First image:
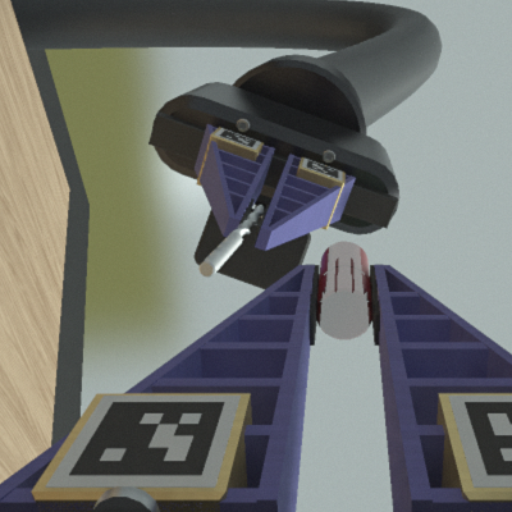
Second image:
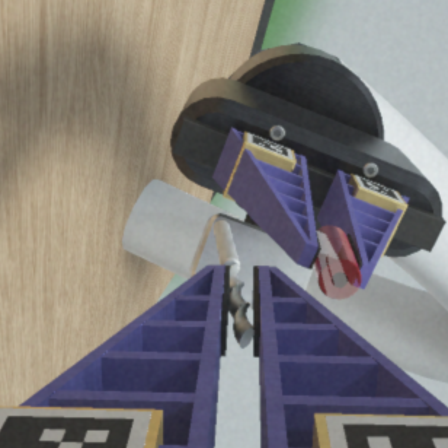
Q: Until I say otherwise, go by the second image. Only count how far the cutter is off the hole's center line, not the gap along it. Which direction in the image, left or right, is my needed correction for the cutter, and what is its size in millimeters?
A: Right, 25 mm

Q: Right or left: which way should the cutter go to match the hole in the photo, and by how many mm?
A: Right, 25 mm

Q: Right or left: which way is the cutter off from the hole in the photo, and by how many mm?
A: Left, 25 mm

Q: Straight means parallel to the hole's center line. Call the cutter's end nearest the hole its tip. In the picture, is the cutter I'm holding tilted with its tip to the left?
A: Yes

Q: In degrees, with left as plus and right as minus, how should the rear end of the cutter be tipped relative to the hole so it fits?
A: +6°

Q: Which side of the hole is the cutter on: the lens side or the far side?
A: the lens side
